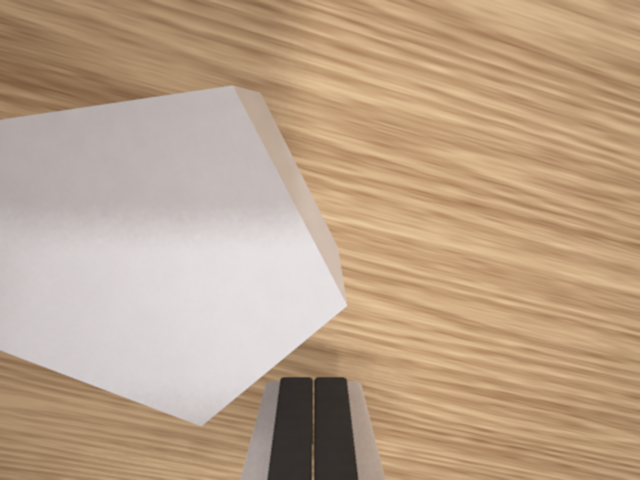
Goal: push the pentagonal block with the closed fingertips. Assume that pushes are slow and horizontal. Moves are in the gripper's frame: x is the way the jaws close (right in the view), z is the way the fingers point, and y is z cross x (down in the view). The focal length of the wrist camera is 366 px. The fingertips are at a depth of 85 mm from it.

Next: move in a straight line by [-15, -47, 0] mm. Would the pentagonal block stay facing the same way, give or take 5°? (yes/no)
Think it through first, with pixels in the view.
The push goes from [313, 406] to [235, 212].
In the view, it goes mostly up.
The center of mass is at [181, 245].
The push's line passes right of the center of mass.
Pushing up, right of the center of mass, turns it counterclockwise.
Answer: no
